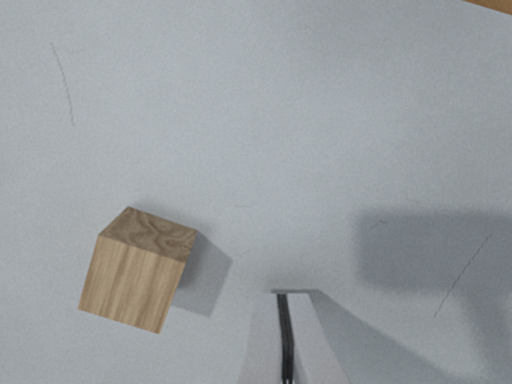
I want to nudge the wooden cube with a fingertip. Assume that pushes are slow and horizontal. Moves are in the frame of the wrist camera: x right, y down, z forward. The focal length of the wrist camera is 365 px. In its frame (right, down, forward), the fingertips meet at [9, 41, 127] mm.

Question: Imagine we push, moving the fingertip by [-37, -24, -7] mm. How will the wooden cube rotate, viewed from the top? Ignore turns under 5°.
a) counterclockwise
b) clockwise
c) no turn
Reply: a

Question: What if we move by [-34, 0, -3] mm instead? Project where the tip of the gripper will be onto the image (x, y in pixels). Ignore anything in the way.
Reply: [182, 314]
